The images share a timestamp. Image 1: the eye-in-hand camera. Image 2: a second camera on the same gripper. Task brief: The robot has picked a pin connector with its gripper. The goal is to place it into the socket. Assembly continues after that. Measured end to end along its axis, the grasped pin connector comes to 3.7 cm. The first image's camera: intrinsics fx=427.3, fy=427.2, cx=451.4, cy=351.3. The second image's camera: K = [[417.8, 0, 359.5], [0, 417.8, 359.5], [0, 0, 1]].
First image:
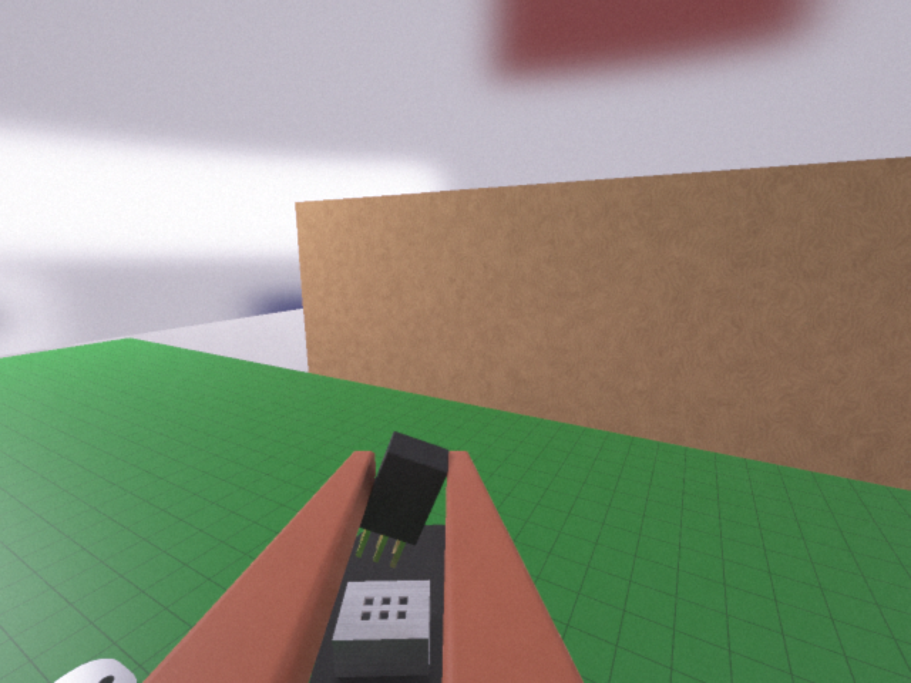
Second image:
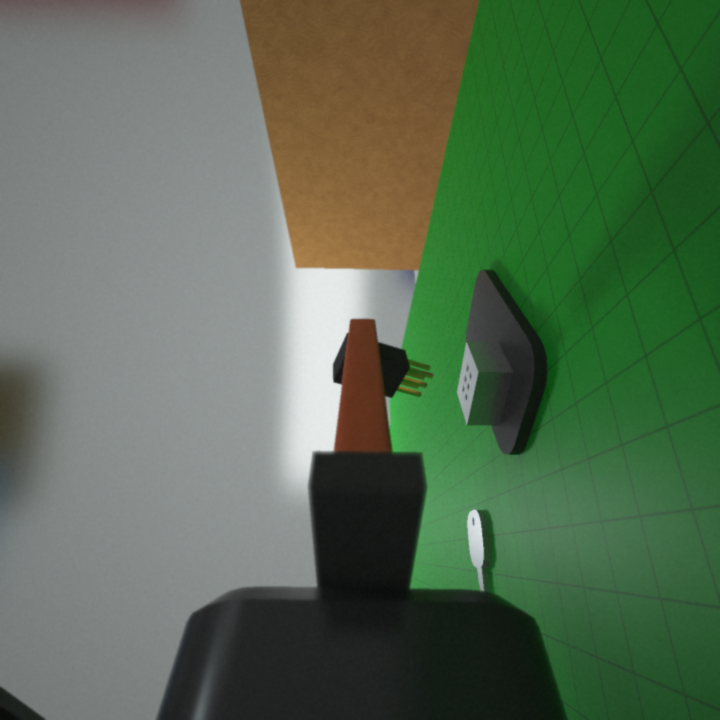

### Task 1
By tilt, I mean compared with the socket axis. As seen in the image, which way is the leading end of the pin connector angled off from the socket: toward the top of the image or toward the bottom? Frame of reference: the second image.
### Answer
bottom
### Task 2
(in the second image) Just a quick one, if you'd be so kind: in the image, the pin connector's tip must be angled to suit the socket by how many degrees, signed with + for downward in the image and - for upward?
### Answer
-13.5°
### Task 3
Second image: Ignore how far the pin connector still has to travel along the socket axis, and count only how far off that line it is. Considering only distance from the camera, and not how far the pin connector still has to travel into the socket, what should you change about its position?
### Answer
Move it closer to the camera
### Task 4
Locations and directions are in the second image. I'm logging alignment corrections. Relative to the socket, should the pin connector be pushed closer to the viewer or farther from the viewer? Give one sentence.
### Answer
It should be pushed closer to the viewer.
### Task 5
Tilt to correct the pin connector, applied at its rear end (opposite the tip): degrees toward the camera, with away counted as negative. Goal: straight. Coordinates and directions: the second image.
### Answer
-17.1°
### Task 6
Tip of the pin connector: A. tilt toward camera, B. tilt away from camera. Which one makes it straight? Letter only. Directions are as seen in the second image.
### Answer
A
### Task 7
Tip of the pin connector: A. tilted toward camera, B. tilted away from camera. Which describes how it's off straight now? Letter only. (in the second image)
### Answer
B
